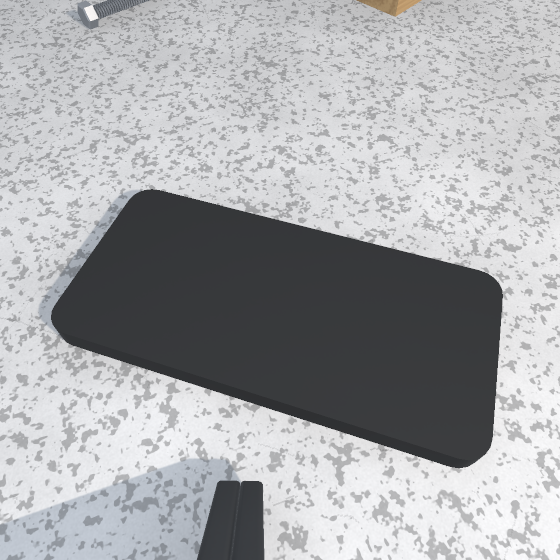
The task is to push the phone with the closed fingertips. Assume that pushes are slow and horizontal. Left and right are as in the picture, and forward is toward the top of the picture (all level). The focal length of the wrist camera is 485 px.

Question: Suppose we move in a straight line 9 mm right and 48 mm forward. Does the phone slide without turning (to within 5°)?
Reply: Yes.

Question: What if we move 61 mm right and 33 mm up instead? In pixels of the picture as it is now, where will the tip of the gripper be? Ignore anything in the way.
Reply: (499, 464)

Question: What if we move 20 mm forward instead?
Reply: (243, 425)

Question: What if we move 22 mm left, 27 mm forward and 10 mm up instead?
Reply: (168, 390)

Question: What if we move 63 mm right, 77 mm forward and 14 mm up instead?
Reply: (427, 251)
